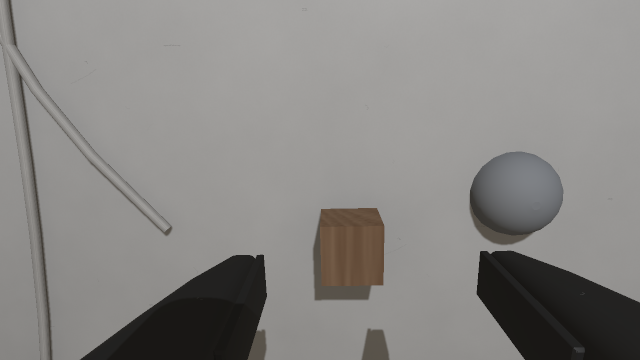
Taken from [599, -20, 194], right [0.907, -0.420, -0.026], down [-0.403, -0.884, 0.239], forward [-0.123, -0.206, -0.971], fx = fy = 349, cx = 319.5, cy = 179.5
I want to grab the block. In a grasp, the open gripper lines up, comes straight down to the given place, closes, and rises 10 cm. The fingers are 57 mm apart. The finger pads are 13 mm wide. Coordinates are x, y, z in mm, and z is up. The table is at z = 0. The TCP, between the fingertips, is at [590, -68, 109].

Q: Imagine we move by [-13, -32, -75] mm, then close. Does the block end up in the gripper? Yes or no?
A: No

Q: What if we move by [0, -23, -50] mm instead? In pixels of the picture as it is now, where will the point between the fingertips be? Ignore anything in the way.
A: [377, 259]
